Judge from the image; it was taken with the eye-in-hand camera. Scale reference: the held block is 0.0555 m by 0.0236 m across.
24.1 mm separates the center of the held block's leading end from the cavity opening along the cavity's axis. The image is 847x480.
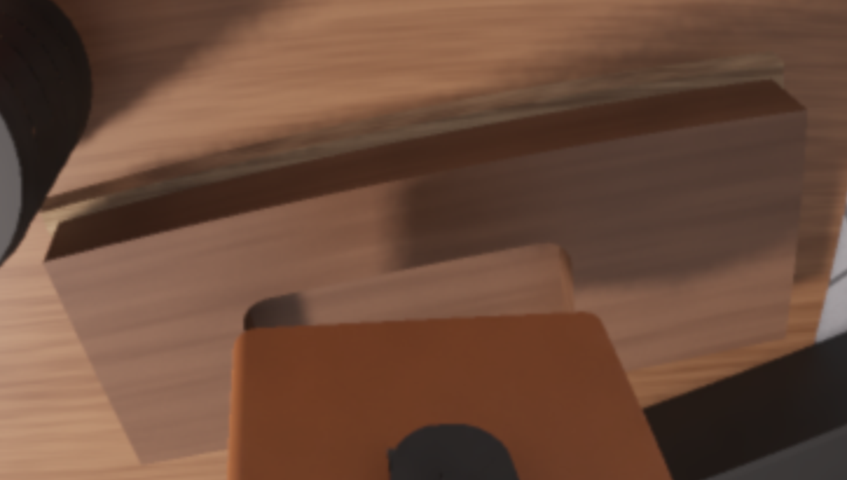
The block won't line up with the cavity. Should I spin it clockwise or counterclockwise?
Spin it 10.4° counterclockwise.
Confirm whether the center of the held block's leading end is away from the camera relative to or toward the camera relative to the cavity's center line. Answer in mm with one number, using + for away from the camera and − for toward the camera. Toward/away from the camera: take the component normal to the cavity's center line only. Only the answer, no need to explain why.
-9.5
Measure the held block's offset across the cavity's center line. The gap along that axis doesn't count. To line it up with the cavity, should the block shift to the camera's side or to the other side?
the other side
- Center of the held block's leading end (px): (420, 380)
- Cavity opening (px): (415, 331)
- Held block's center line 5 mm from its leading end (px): (424, 402)
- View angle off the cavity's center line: 38.0°
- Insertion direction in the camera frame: [-0.02, -0.65, 0.76]
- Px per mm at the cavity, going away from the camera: 4.4
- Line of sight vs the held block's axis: 41.1°
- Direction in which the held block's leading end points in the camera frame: [-0.02, -0.65, 0.76]
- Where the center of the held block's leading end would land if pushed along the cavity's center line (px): (402, 290)
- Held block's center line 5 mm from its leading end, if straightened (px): (424, 402)
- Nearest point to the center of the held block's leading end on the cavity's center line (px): (433, 423)
